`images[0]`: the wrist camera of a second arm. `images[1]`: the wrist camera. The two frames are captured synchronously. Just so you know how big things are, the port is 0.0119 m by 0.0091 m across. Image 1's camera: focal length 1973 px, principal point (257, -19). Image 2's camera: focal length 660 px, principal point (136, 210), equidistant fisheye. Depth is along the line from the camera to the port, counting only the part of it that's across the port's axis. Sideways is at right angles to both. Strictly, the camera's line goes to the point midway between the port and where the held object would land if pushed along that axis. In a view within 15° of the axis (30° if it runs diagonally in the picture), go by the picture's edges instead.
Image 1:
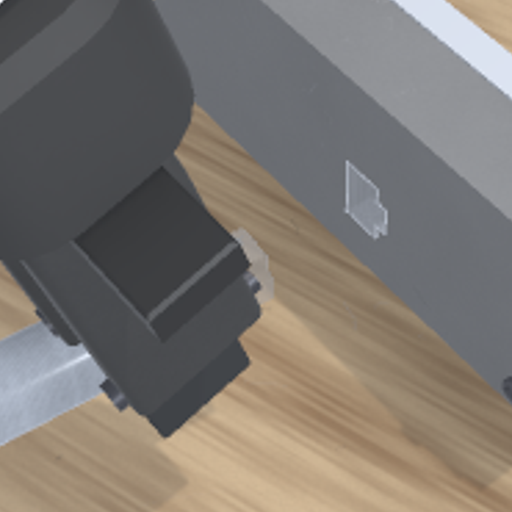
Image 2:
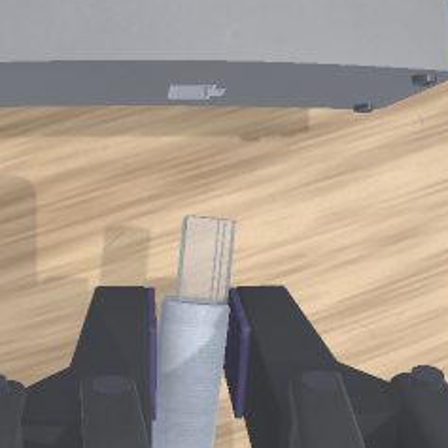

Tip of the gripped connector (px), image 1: (255, 264)
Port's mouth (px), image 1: (361, 200)
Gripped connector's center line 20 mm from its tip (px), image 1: (145, 319)
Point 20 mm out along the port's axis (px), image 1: (266, 261)
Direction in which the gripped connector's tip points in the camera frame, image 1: [0.84, -0.37, 0.39]
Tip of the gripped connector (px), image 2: (203, 217)
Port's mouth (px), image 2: (190, 92)
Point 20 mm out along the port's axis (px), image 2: (191, 198)
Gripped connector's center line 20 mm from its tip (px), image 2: (192, 327)
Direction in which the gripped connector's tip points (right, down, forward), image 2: [0.10, -0.99, 0.02]
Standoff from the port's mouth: 23.6 mm
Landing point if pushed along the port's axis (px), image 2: (203, 88)
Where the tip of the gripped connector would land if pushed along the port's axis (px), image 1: (370, 191)
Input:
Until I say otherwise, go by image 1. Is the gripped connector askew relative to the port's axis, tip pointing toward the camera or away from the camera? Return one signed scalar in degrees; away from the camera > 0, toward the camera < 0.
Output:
-2
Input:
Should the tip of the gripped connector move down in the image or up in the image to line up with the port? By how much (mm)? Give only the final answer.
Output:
Down, 0.5 mm
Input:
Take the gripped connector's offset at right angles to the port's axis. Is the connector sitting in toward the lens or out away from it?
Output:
in
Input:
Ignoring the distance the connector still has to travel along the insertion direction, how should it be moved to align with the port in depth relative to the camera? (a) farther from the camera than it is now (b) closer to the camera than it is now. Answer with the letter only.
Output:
a
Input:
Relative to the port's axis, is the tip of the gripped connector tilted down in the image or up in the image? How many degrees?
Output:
Down, 5 deg
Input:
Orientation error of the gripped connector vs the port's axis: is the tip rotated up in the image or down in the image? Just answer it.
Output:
Down
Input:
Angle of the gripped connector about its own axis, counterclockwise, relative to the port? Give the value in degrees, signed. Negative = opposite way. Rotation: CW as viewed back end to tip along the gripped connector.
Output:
0
